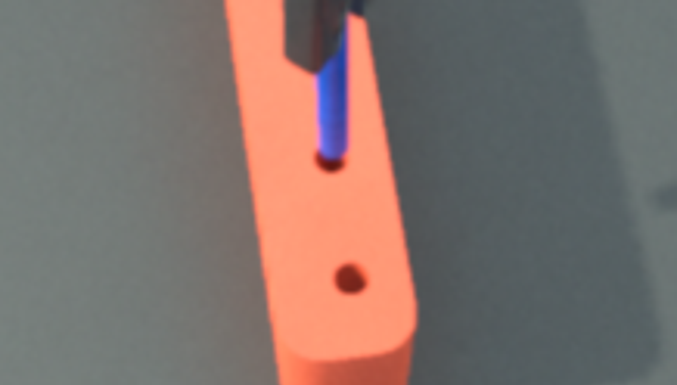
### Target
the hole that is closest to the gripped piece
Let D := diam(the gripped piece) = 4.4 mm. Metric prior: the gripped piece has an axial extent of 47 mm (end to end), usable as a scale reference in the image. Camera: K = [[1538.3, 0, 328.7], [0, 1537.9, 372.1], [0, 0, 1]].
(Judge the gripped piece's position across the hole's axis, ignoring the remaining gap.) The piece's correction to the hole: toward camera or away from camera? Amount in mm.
Away from camera, 3.2 mm.

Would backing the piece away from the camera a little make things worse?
No
